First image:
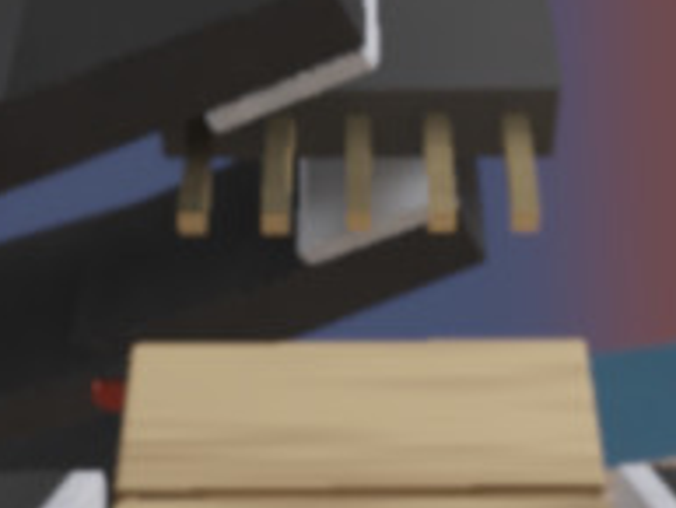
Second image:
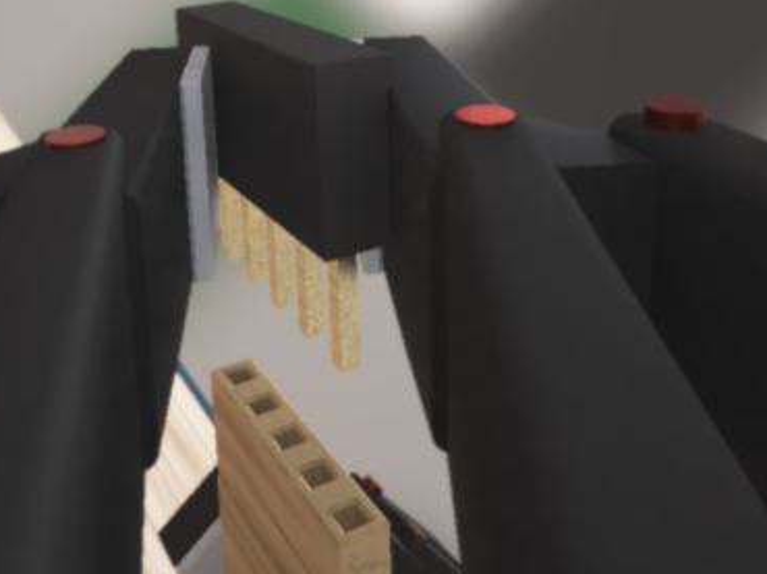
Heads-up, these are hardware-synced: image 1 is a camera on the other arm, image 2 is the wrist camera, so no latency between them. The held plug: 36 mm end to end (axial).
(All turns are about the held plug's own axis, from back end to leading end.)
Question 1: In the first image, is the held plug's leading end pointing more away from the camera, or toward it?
toward
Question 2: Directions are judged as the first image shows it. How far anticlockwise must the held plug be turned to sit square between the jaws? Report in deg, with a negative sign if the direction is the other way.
25
